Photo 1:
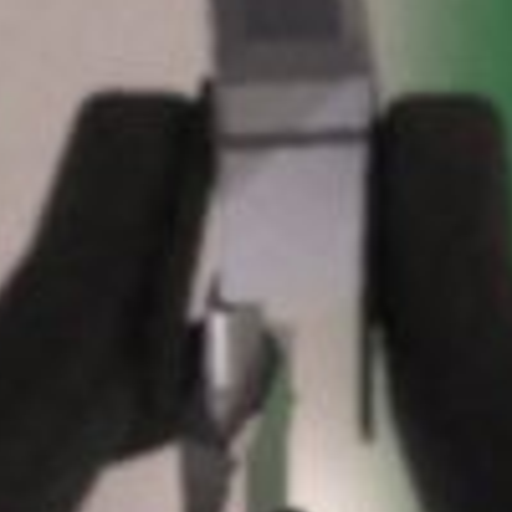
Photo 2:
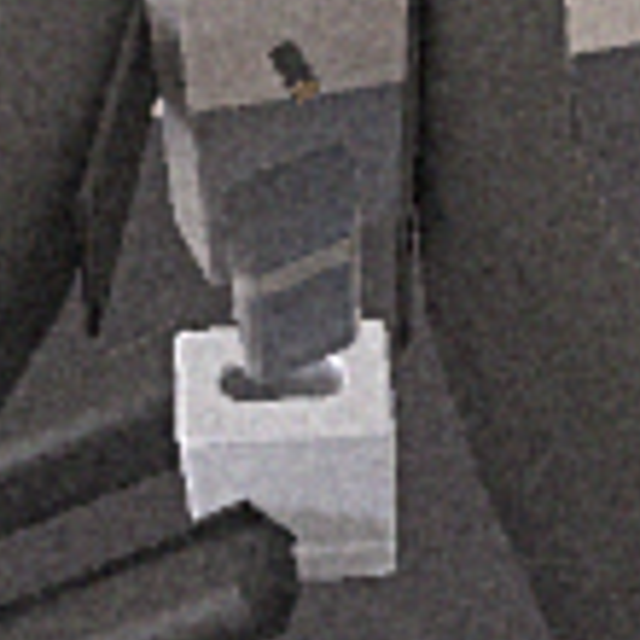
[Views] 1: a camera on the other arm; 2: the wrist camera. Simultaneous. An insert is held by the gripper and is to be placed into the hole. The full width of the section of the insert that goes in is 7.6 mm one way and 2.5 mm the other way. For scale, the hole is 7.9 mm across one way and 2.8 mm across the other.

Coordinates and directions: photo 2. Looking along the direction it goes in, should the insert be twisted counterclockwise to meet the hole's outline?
No.
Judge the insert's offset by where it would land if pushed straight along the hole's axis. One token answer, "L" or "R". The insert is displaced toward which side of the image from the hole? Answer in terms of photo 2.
R
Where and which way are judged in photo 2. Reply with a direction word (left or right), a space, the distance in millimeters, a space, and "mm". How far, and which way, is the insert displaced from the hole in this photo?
right 1 mm
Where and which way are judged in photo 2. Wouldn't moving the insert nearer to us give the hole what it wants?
No
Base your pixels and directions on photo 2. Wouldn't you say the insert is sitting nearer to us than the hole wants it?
Yes
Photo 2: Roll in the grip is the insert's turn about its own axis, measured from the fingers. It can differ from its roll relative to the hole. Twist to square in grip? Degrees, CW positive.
+30°
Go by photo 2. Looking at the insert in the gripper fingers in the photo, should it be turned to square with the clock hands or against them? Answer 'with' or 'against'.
with
